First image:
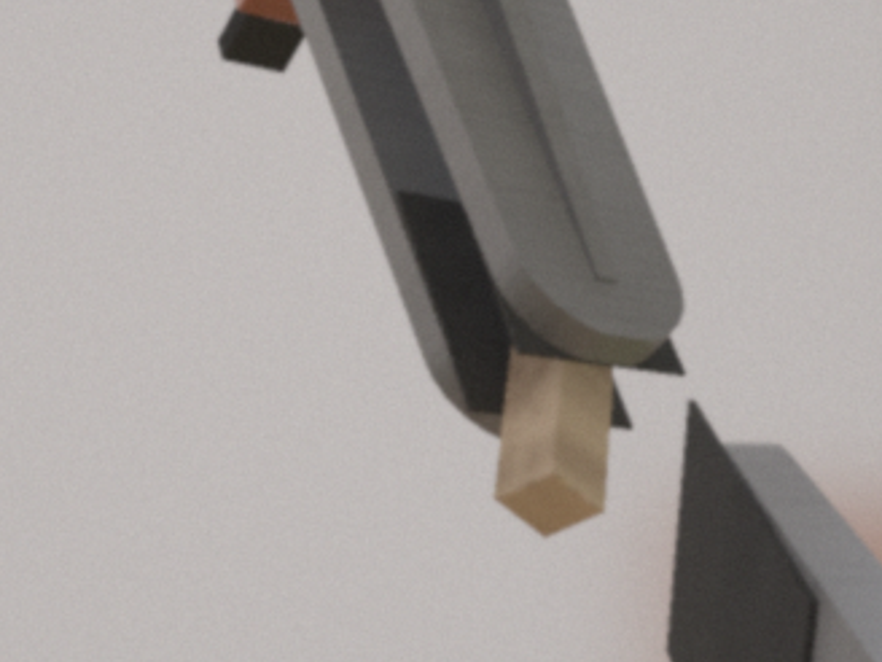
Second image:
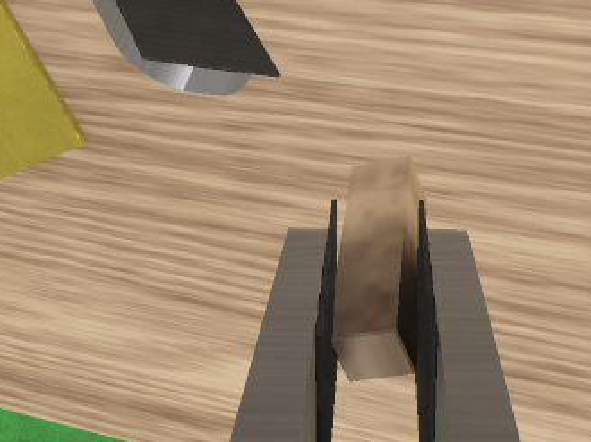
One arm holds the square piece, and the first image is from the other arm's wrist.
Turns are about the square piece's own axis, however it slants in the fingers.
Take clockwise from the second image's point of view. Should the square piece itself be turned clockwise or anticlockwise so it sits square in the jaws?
Clockwise
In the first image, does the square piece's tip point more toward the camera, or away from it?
Toward
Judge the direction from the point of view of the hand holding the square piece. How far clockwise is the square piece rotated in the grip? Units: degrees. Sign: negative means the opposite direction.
-18
